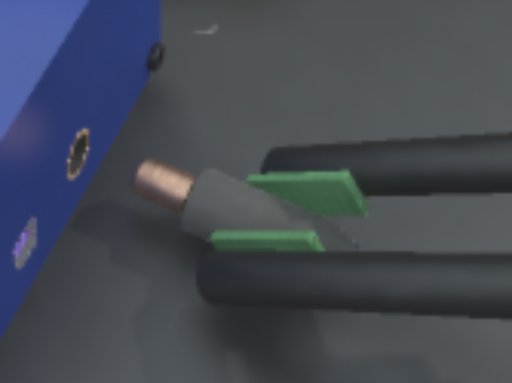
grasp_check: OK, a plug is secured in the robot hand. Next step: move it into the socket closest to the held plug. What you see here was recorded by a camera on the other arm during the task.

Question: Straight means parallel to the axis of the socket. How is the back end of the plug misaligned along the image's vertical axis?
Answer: Tilted down

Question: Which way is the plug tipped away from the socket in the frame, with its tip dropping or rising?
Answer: rising

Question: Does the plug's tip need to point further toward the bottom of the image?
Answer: Yes

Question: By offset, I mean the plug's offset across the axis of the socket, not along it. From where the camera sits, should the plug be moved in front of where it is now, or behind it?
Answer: in front

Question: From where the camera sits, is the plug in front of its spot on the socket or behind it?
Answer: behind

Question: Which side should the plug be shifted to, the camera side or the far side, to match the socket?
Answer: The camera side, 8 mm.
